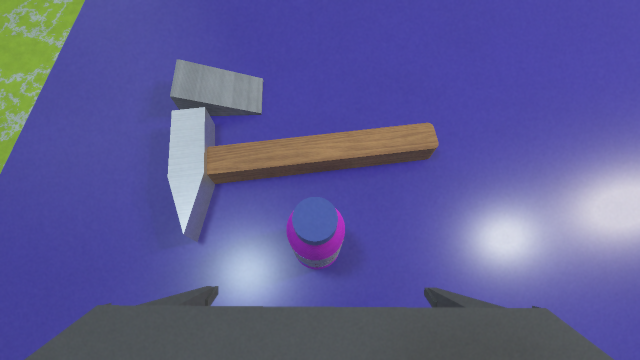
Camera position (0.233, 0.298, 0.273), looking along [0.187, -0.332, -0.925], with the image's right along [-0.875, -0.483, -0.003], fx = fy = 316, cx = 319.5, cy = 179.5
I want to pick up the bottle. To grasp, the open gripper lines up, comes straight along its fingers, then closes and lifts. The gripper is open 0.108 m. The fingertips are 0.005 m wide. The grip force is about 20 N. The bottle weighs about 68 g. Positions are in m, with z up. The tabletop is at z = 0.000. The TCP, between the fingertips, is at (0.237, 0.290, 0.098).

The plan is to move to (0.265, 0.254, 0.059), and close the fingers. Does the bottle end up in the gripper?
Yes.
